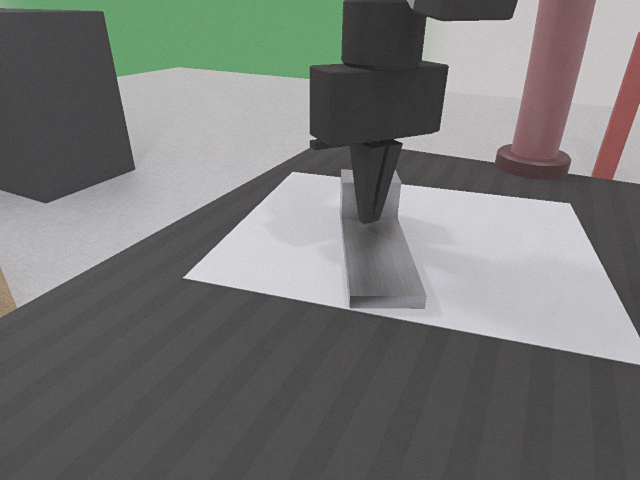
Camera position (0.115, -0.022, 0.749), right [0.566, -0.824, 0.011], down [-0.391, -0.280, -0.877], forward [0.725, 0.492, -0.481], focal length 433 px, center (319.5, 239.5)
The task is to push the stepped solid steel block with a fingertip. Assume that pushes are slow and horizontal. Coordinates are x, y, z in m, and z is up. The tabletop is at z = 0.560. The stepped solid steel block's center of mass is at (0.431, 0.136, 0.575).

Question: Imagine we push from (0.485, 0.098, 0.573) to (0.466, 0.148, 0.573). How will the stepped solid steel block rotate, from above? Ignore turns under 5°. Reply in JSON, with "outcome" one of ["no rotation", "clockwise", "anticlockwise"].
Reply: {"outcome": "anticlockwise"}

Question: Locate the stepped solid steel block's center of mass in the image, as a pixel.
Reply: (372, 223)
